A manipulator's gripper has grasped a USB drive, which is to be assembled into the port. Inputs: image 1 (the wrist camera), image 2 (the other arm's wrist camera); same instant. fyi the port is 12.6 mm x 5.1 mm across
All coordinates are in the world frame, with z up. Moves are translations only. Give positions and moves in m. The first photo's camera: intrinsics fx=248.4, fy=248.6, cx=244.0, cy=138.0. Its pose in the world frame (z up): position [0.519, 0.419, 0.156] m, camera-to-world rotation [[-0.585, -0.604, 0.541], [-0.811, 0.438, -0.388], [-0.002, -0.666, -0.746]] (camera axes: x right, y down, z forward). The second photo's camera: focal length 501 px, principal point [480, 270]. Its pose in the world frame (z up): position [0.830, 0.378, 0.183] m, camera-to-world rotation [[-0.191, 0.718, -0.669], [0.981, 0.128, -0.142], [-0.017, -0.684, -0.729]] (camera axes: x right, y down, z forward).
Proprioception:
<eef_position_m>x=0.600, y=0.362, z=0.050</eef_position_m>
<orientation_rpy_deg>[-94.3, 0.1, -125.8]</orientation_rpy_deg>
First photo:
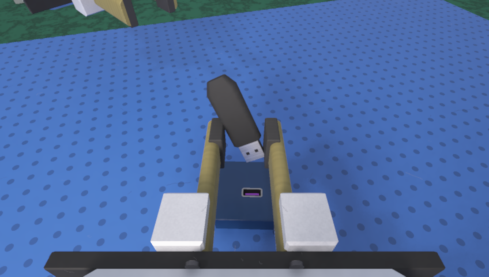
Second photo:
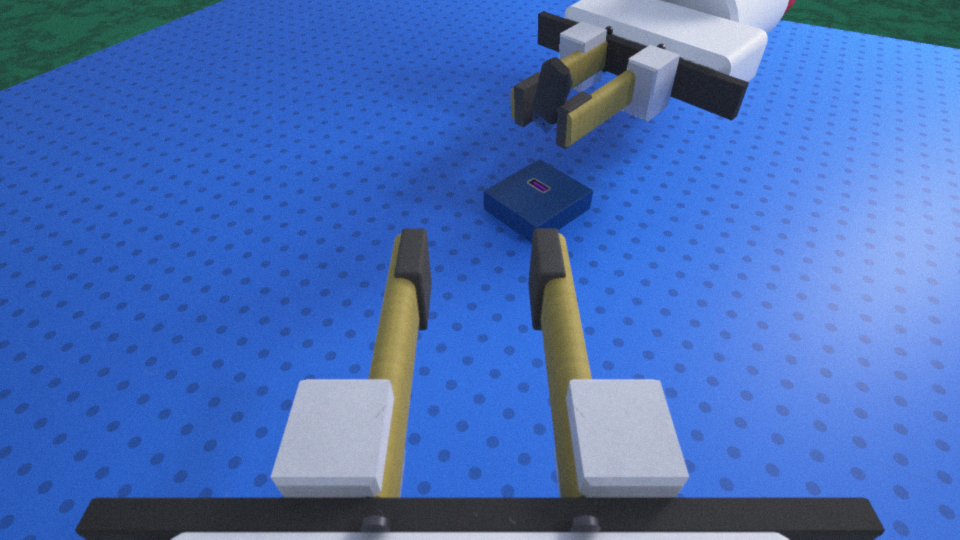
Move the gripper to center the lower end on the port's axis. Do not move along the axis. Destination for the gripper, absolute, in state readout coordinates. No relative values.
x=0.601, y=0.363, z=0.050

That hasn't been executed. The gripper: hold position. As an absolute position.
x=0.600, y=0.362, z=0.050
